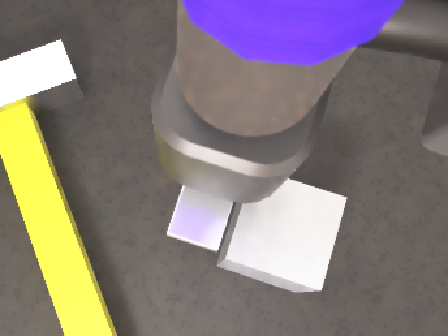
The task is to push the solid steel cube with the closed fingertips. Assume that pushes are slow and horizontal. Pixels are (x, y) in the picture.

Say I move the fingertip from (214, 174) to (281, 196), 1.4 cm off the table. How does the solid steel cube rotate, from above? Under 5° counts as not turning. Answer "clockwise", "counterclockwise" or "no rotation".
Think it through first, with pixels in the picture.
In the picture, it goes mostly right.
The center of mass is at (276, 234). Projected to the push's height, it's at (272, 237).
The push's line passes above the center of mass.
Pushing right, above the center of mass, turns it clockwise.
Answer: clockwise
